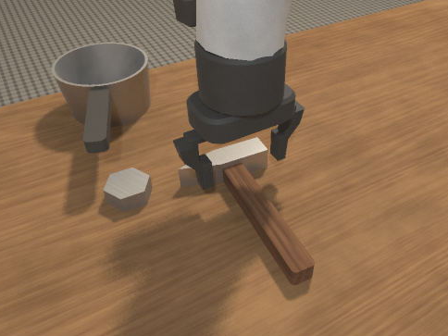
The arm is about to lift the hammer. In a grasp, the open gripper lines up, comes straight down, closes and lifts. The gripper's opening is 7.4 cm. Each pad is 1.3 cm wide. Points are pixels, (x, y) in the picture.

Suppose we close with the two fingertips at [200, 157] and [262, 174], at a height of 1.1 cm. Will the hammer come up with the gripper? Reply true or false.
true
